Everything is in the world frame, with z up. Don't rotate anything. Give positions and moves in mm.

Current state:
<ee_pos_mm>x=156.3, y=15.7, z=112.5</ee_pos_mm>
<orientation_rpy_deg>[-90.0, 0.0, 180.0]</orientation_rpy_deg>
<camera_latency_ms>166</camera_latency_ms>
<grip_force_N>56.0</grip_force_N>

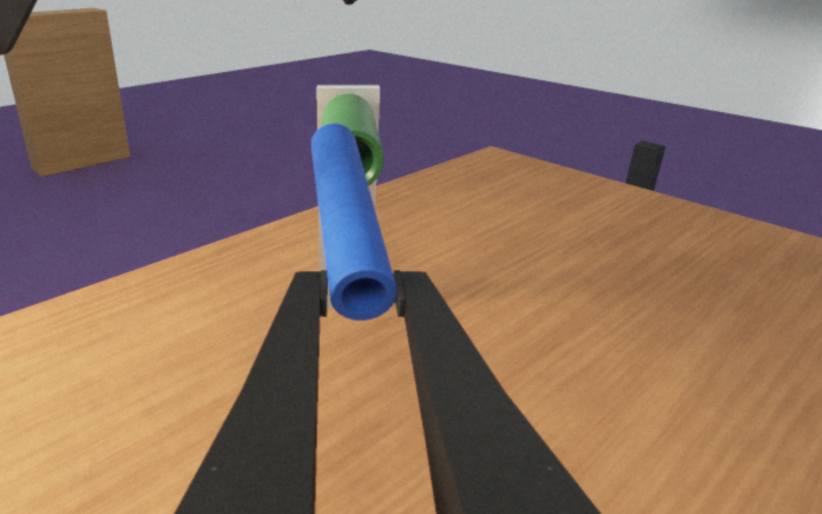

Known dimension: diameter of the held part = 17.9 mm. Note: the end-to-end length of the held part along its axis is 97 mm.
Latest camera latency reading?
166 ms

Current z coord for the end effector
112.5
